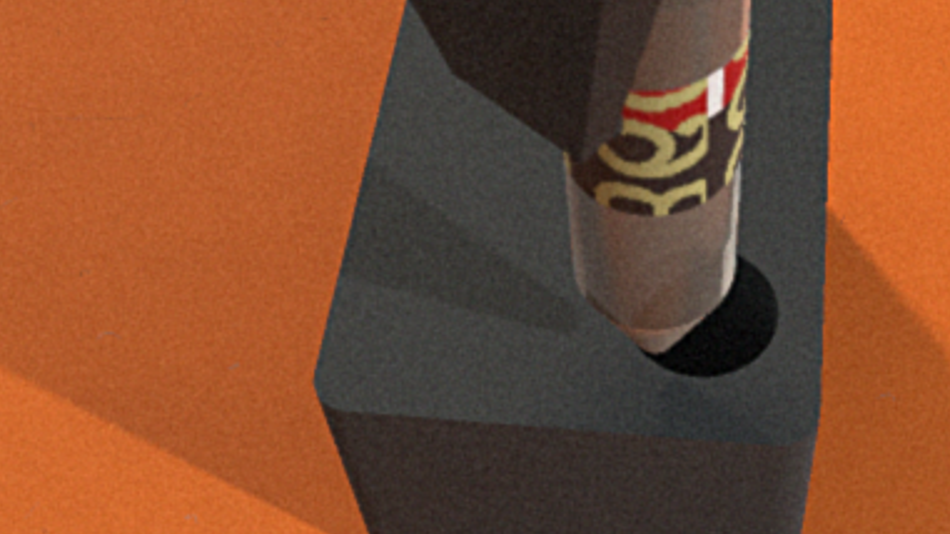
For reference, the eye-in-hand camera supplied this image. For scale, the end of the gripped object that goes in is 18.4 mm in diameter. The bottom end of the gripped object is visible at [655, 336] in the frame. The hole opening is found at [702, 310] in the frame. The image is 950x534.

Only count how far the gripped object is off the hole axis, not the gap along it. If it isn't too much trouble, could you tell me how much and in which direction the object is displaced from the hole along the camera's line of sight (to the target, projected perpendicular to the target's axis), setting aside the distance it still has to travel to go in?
7.6 mm toward the camera
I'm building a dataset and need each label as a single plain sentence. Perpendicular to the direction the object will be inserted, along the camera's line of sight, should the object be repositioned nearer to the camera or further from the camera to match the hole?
It should be repositioned further from the camera.
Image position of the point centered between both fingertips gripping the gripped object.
[636, 19]
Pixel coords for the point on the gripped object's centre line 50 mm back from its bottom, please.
[650, 67]
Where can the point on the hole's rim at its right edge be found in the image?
[778, 311]
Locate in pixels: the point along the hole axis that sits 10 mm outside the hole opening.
[703, 267]
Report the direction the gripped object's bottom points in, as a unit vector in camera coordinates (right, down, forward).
[0.03, 0.59, 0.81]
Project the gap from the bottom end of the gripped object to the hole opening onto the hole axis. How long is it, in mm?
6.0 mm
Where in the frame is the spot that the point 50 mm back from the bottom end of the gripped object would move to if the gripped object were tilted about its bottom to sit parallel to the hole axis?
[650, 67]
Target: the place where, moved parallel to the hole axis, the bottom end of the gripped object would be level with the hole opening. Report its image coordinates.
[655, 361]
